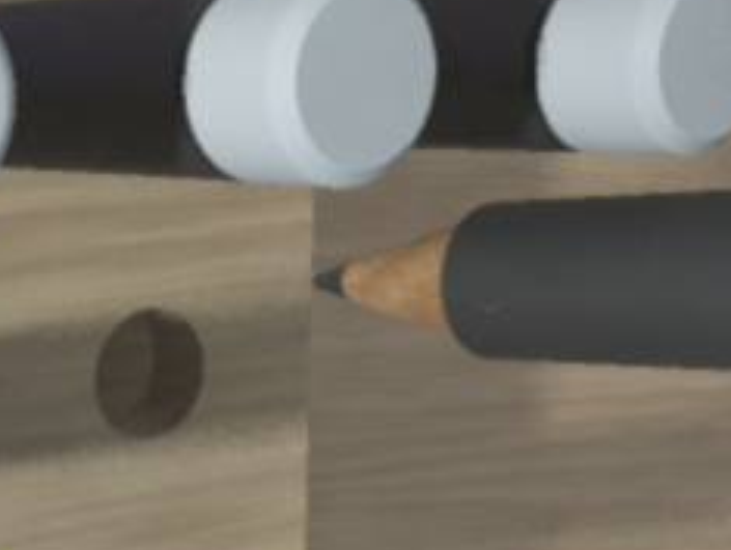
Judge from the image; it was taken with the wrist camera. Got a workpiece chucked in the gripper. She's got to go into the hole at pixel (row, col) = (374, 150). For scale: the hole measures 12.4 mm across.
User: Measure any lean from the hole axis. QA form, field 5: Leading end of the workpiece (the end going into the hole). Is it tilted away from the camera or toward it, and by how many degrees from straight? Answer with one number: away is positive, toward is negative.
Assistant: -1.9°

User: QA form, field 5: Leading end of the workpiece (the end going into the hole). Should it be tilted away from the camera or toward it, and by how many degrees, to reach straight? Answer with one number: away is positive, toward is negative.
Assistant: 1.9°

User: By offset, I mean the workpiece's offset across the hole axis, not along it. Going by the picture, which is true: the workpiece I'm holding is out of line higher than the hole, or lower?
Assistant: higher

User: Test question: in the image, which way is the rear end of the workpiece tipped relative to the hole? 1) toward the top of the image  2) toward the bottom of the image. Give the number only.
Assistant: 1

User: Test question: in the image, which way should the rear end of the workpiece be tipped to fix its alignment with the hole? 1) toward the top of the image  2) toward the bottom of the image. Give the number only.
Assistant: 2

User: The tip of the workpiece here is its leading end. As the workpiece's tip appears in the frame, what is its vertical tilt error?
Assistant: Tip tilted down

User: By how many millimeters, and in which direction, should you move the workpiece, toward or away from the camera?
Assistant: 2 mm toward the camera

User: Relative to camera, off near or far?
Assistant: Far
